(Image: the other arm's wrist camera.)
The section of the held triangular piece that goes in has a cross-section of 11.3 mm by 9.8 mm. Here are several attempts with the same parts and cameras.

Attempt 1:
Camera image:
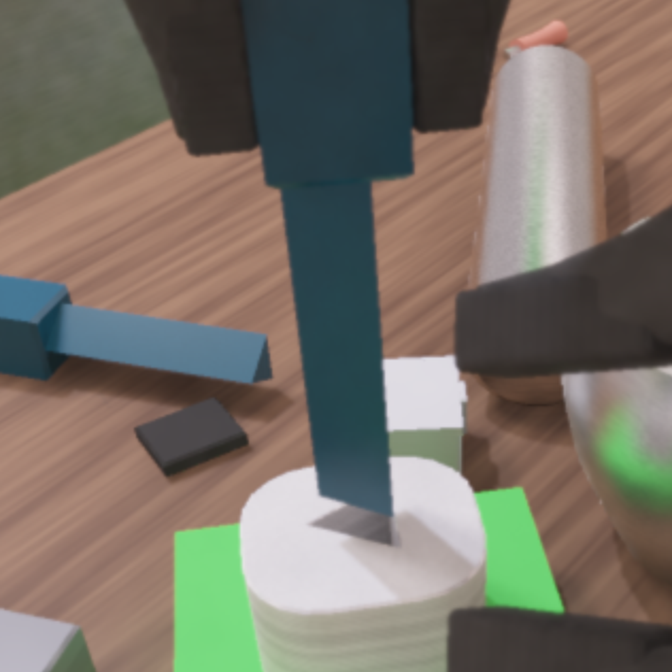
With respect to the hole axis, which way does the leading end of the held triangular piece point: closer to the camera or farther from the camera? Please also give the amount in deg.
0°
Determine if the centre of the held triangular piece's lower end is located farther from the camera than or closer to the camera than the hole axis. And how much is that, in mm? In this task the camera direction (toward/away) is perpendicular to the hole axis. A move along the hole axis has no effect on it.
Closer, 2 mm
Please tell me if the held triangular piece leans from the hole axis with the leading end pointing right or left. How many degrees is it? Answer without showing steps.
0°

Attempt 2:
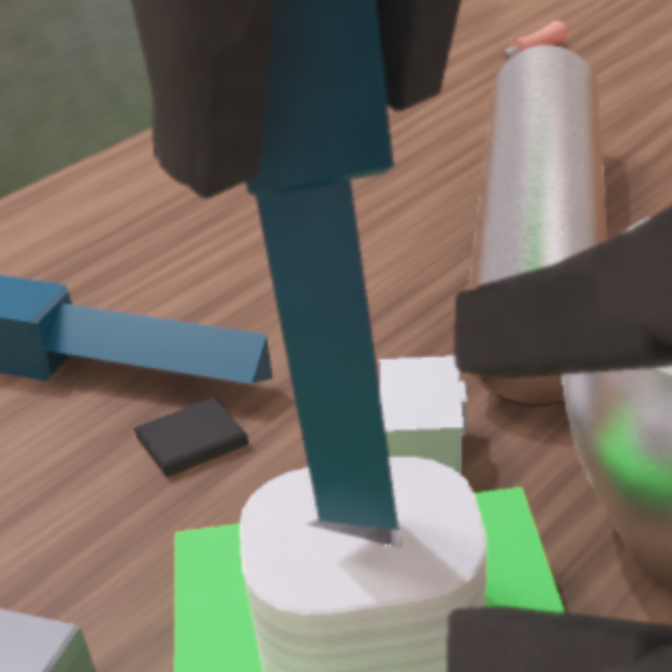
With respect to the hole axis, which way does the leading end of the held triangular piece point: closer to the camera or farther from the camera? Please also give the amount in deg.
Closer, 4°
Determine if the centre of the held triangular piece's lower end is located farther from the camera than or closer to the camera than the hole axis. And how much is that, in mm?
Closer, 5 mm
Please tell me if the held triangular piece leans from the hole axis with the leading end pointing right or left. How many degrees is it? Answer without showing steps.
Right, 3°
